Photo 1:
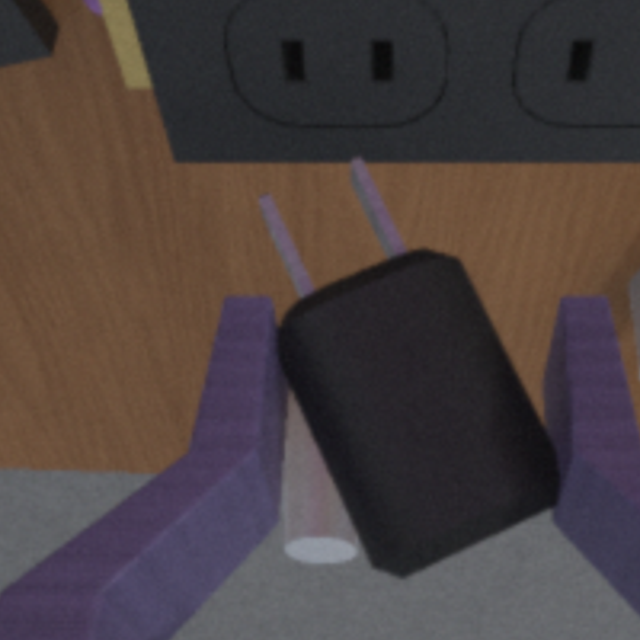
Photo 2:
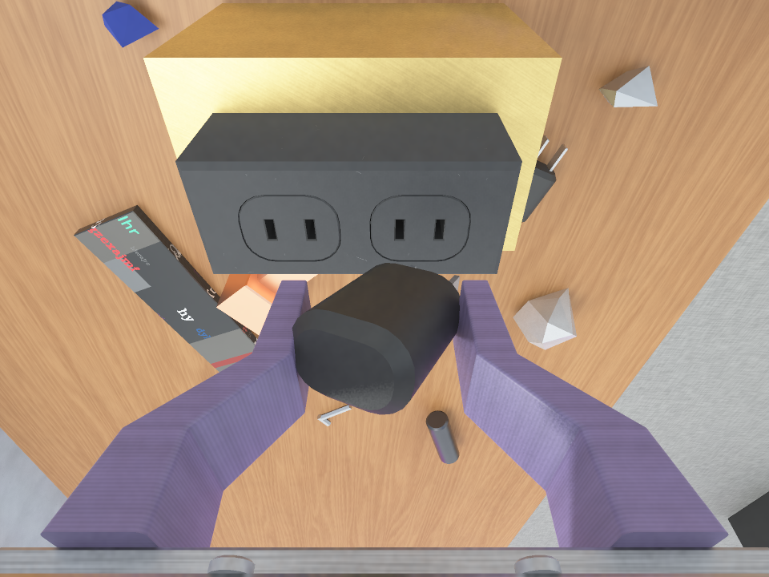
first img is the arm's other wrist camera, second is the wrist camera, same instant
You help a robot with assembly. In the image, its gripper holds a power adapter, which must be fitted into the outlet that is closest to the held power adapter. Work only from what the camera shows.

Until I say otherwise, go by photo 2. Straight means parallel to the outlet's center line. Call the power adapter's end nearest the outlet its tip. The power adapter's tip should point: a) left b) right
a

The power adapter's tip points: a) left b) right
b

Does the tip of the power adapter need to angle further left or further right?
Further left

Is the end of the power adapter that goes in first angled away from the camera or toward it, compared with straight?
away

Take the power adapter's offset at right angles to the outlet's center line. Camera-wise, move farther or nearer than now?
Nearer

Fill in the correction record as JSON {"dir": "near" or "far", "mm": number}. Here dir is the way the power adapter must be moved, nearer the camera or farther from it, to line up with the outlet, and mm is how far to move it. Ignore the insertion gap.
{"dir": "near", "mm": 1}

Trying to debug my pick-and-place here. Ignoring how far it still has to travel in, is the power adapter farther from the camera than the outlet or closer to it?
Farther

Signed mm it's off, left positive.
-3 mm
